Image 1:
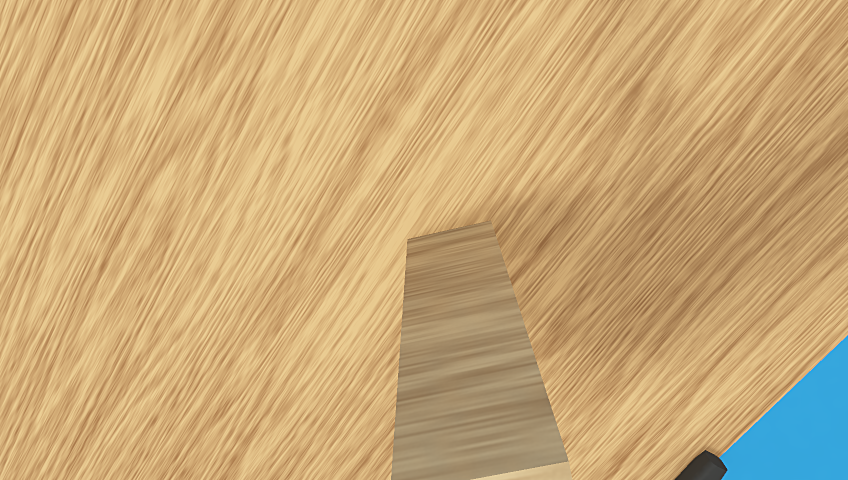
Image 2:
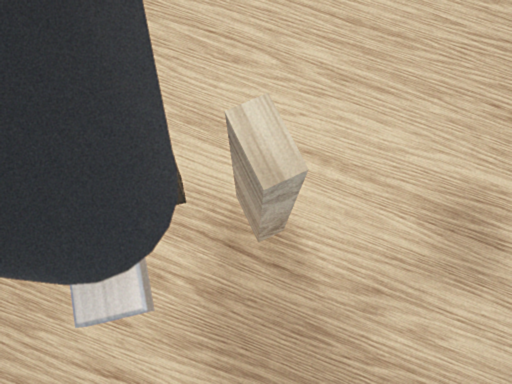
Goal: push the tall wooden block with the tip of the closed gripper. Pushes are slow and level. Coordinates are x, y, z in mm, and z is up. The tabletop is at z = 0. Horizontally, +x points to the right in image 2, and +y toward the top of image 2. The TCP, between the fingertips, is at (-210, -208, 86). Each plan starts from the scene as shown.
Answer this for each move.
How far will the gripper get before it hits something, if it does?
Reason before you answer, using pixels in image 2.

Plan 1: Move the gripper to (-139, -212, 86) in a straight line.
Path of the gripper's tip: (179, 192) to (343, 201)
Height above the table: 86 mm to 86 mm
After 25 mm, a finger hits the tall wooden block at (241, 143).
Answer: About 25 mm

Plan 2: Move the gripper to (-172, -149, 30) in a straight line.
Path of the gripper's tip: (179, 192) to (262, 120)
Height above the table: 86 mm to 30 mm
After 34 mm, a finger hits the tall wooden block at (224, 111).
Answer: About 34 mm
